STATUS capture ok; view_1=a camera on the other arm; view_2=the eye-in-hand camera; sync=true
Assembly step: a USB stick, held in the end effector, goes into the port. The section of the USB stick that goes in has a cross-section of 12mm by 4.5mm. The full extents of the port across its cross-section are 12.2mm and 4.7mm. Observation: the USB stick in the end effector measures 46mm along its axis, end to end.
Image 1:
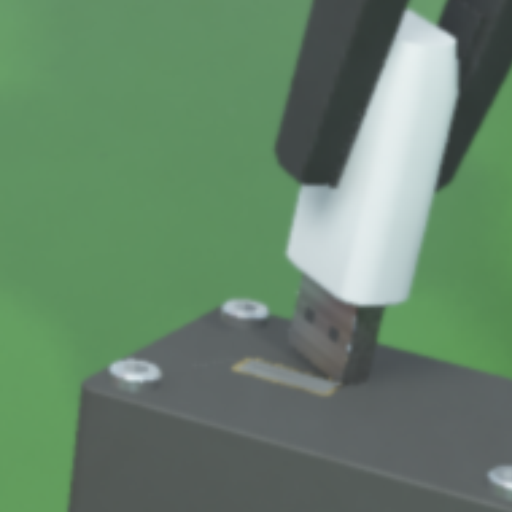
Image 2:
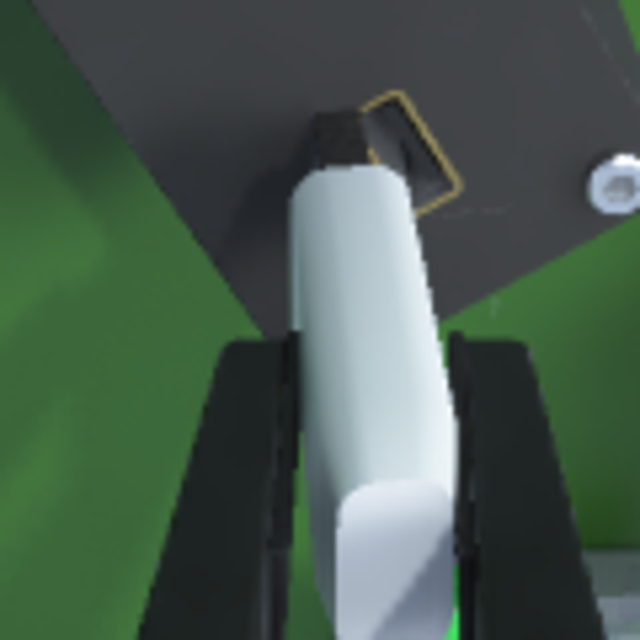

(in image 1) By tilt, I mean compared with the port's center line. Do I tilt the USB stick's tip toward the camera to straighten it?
Yes.
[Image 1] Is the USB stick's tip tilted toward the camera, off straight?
No.
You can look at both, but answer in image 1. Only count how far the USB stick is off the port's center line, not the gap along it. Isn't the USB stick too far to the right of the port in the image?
Yes
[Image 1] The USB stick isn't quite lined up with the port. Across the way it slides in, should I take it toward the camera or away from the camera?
toward
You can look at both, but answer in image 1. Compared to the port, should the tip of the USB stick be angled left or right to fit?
Right.
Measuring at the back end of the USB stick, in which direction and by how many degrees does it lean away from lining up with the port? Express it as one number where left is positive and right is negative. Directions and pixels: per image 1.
-5°
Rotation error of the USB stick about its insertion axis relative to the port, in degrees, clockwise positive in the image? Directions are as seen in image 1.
+29
